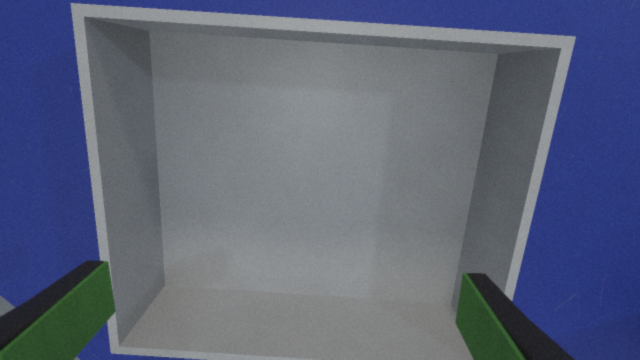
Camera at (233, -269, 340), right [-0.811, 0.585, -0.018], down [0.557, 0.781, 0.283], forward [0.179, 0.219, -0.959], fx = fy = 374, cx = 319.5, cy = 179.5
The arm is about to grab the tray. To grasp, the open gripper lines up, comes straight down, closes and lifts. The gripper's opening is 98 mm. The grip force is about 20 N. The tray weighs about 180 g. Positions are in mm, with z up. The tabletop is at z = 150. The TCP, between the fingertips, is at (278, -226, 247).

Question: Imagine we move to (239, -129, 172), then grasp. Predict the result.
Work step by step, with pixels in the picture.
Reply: Open fingertips: (380, 303) and (572, 310)
Their height above the table: 22 mm
Way in: clear.
The fingers overlap it by 30 mm from their tips.
Width at the pads: 4 mm
Once gripped, the pads press on it head-on.
Weight: about 180 g
Center of mass: (314, 189), 101 mm horizontally from the middle of where it's gripped
The pads can hold that.
Answer: It's held firmly, and lifts cleanly.

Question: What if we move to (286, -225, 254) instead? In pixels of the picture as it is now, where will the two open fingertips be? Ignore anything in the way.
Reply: (81, 317) and (441, 330)

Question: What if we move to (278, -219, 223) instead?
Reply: (166, 263) and (445, 272)
